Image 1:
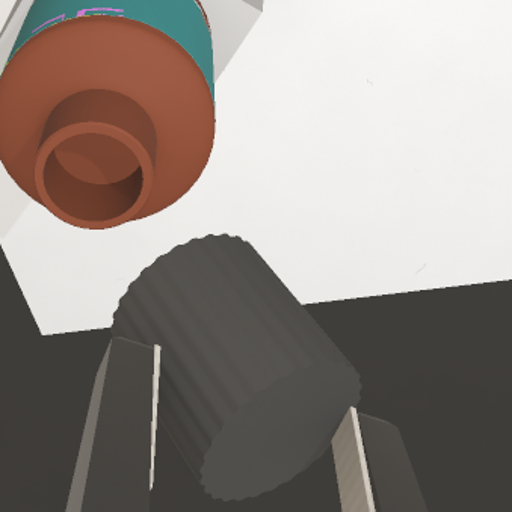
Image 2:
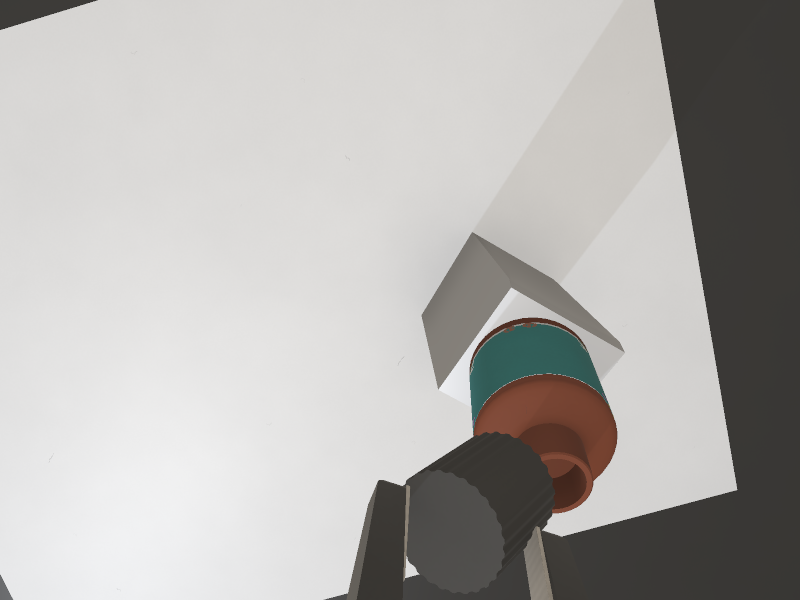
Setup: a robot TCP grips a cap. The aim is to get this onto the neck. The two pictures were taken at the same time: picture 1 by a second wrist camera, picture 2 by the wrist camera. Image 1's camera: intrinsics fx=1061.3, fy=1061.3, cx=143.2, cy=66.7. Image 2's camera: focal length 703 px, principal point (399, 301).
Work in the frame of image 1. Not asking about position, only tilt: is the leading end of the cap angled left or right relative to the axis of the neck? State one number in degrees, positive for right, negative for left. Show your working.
Leading end at (186, 300)
20 mm back along its center line: (256, 396)
If it were straight, that would be at (185, 385)
The difference has a component of 74.2 px right
At about 7.13 px/mm, that's 74.2 / 7.13 = 10.4 mm
Its back end leans asin(10.4 / 20) = 31° that way, so its leading end points left
=> -31
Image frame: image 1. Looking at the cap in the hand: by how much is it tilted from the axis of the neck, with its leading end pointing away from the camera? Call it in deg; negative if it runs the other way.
-11
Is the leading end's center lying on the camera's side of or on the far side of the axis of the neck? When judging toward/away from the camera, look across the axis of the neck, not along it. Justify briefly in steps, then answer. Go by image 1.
Image 1: leading end at (186, 300), neck at (93, 178)
Image 2: leading end at (502, 485), neck at (554, 484)
Let g be the gap along the axis, d the offset away from image 1's camera, and s the offset to the right in image 1
s ≈ 16.8 mm
In image 1 it looks 16.1 mm out along the axis: 0.49 g + 0.87 d - 0.08 s = 16.1
In image 2 it looks -1.8 mm out along the axis: 0.64 g - 0.73 d - 0.26 s = -1.8
Solving: g = 16.4 mm, d = 10.8 mm
=> far side
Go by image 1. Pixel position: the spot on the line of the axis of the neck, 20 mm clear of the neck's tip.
(81, 242)
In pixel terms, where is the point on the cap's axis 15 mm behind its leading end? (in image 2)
(472, 510)
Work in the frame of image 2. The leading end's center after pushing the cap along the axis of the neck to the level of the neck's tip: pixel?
(497, 444)
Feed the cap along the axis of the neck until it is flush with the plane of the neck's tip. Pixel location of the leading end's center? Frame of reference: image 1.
(187, 243)
